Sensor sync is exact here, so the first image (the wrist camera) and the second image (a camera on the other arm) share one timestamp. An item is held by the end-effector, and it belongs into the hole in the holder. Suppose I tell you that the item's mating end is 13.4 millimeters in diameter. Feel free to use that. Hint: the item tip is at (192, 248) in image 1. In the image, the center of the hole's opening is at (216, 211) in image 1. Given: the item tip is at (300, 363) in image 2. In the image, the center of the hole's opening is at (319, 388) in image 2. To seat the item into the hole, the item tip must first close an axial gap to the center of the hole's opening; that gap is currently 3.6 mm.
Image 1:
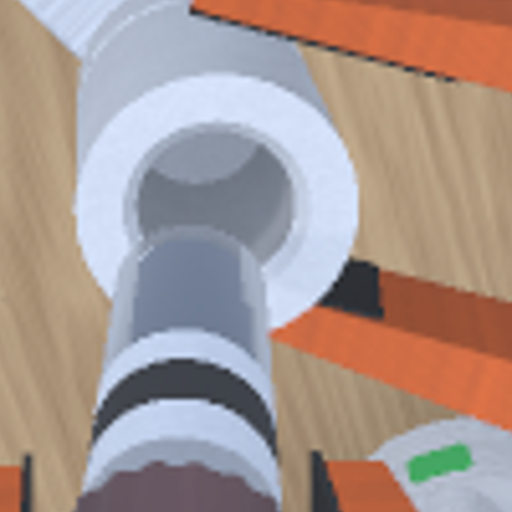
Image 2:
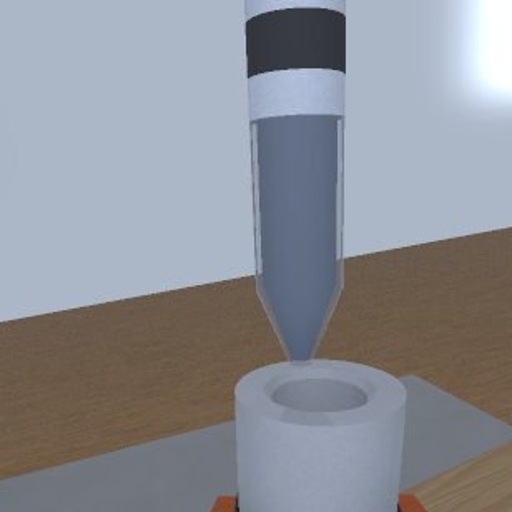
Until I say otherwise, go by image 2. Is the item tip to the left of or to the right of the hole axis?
Left
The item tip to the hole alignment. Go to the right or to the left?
Right
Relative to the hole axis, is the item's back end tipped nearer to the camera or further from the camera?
Further
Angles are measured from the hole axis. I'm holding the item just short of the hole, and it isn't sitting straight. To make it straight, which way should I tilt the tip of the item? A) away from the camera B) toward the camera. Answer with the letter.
A
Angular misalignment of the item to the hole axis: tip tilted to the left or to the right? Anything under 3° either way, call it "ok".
ok
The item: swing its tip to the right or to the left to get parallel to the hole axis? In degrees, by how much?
1° left
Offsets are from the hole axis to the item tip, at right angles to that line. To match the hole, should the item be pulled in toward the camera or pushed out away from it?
Pulled in
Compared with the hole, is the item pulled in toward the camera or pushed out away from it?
Pushed out
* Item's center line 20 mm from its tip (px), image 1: (188, 330)
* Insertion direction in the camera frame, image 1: [0.05, -0.29, 0.95]
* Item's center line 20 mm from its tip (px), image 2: (298, 235)
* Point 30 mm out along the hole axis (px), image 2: (324, 190)
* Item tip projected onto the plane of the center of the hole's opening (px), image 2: (300, 384)
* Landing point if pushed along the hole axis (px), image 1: (190, 235)
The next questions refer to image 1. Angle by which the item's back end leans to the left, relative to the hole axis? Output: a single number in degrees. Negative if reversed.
4
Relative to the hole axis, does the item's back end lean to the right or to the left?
Left
